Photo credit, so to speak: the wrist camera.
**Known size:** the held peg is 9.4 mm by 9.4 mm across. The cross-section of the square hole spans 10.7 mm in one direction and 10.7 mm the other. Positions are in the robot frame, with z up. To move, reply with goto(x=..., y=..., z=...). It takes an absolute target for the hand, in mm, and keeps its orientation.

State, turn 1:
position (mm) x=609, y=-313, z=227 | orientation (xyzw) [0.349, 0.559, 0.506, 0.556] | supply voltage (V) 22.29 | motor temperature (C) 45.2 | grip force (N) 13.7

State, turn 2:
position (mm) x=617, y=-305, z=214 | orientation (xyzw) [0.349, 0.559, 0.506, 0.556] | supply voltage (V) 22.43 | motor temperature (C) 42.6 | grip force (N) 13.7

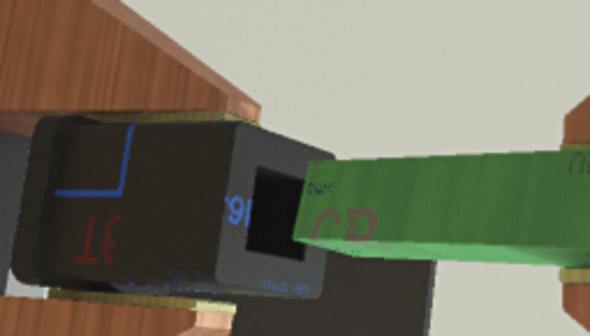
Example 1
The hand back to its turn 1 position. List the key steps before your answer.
Now at x=617, y=-305, z=214
Move by x=-8, y=-8, z=13
x: 617 - 8 = 609
y: -305 - 8 = -313
z: 214 + 13 = 227
So: goto(x=609, y=-313, z=227)
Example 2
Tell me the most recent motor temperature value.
42.6 C
